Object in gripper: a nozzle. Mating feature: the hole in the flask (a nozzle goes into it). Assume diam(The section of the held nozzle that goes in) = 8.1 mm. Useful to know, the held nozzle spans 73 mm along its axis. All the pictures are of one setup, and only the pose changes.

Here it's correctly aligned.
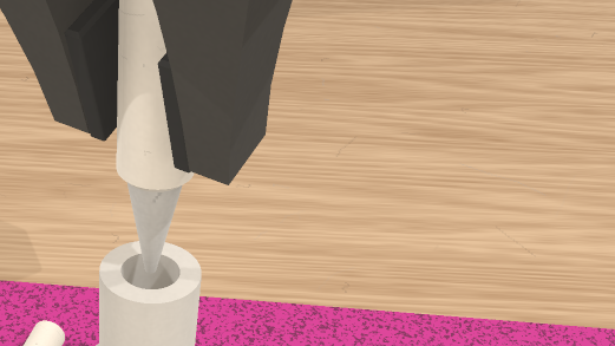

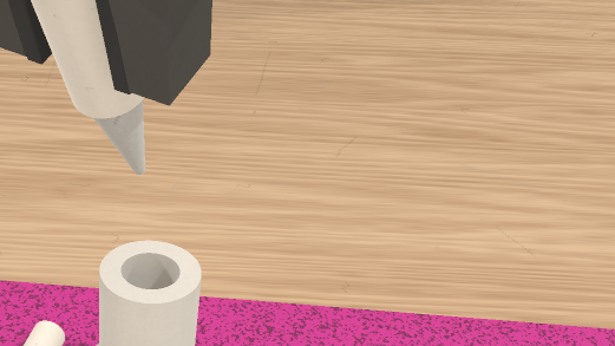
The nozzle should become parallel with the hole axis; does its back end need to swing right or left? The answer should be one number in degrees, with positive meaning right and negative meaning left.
14
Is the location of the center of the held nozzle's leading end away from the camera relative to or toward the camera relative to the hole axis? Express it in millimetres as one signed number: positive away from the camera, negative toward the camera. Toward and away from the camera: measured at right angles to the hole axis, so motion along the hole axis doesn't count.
8.1
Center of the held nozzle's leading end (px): [139, 170]
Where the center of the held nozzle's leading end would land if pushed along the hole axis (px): [137, 237]

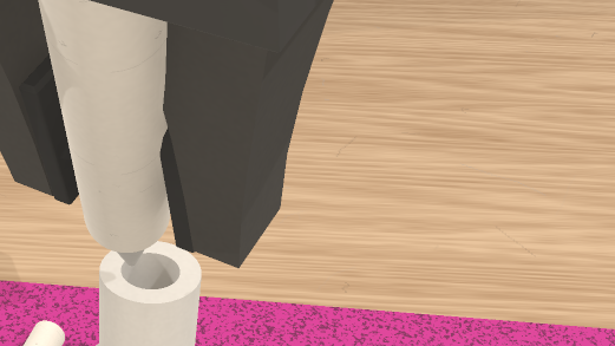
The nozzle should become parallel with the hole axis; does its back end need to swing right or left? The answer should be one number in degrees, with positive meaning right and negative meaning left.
2
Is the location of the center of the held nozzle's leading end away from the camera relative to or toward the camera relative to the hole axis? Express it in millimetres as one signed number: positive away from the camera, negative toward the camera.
-4.4
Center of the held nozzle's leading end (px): [131, 260]
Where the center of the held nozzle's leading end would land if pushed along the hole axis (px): [130, 288]

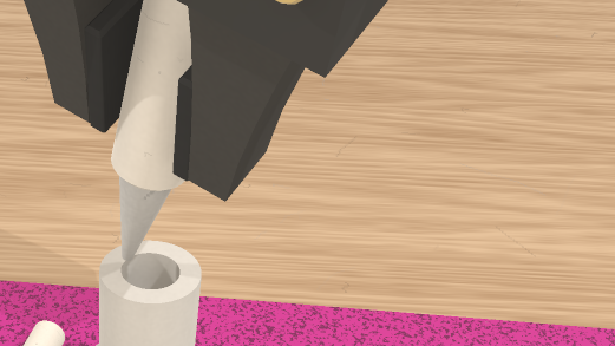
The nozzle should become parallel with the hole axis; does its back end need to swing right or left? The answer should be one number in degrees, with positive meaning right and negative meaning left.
-9
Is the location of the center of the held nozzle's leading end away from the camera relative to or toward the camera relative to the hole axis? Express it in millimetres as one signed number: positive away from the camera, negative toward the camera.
1.5
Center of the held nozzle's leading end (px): [127, 257]
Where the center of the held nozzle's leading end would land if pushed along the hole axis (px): [127, 263]

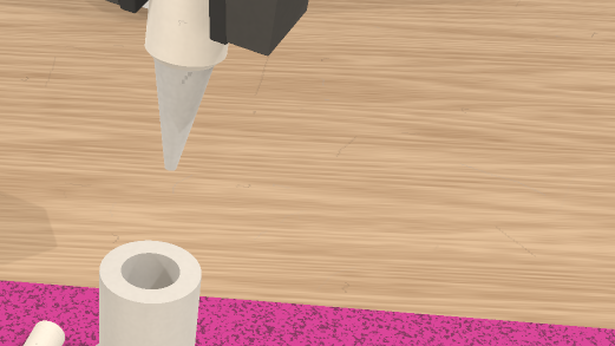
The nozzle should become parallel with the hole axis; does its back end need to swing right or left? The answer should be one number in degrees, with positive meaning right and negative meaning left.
-3
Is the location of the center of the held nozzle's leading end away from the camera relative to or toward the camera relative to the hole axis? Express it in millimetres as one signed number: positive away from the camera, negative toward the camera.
4.2
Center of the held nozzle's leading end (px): [170, 167]
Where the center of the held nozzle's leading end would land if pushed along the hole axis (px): [165, 254]

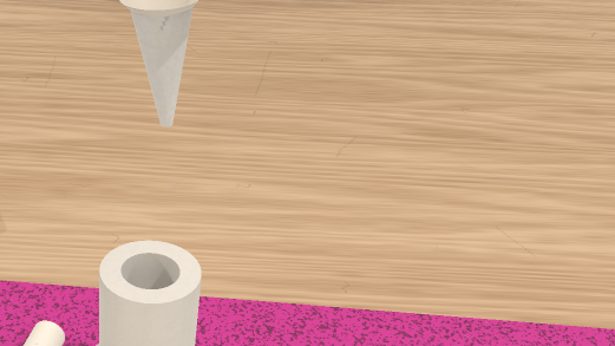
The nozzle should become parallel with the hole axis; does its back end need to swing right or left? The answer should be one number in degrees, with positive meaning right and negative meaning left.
5
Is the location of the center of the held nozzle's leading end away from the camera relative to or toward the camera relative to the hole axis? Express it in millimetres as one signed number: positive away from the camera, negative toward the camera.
5.1
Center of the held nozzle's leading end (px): [166, 124]
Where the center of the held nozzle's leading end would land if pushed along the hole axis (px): [159, 250]

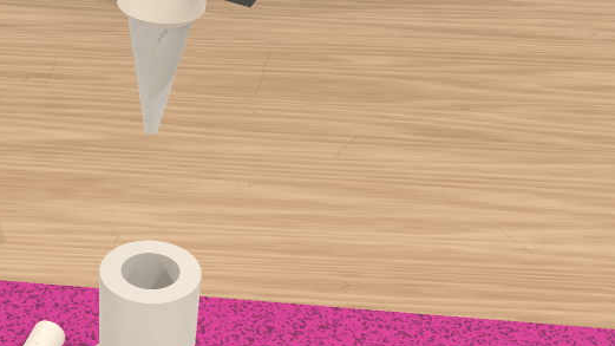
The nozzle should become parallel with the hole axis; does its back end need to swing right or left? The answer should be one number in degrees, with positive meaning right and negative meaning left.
-2
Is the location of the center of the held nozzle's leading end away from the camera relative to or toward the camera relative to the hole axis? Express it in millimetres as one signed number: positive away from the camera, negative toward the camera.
1.1
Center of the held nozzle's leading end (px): [150, 131]
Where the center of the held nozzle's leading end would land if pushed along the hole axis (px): [145, 265]

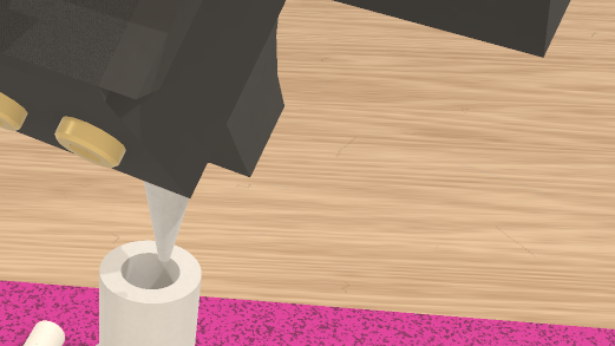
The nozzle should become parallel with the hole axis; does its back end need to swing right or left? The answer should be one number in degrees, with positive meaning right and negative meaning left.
0
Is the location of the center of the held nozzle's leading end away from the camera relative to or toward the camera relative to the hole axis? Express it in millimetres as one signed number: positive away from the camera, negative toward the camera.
-3.7
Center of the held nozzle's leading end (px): [164, 258]
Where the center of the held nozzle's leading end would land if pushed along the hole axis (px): [162, 287]
